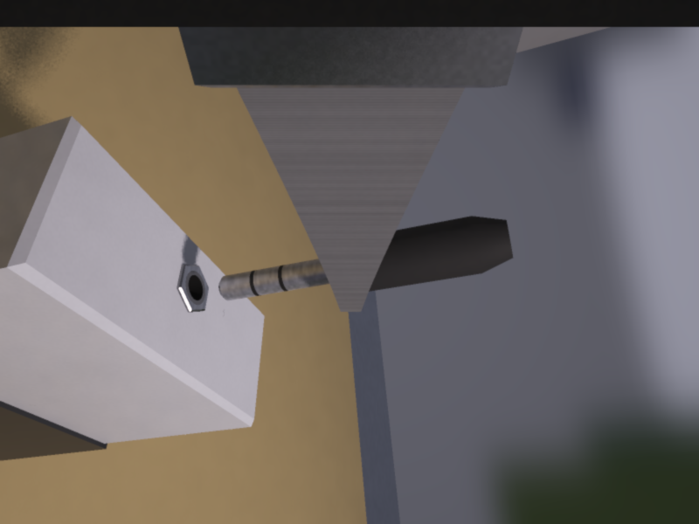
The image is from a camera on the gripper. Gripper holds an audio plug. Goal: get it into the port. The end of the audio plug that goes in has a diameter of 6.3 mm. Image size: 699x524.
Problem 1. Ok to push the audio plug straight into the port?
Not yet. Move the audio plug 1.6 mm toward the top of the picture and 7.0 mm further from the camera. Then slide it straight in.
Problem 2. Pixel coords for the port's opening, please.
(195, 287)
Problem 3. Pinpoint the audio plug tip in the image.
(223, 288)
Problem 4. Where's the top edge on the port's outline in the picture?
(193, 274)
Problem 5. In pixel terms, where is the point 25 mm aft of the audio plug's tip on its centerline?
(316, 272)
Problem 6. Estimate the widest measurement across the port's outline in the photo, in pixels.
26
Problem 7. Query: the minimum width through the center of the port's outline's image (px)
14
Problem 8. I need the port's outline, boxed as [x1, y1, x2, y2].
[188, 275, 202, 300]
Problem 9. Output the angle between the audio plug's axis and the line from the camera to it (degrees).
61
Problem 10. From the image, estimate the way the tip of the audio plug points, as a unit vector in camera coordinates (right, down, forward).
[-0.95, 0.17, 0.27]
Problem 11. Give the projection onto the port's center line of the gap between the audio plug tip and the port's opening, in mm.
11.7
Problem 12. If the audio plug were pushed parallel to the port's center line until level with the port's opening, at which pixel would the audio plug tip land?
(182, 296)
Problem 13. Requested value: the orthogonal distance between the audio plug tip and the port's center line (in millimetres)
7.1
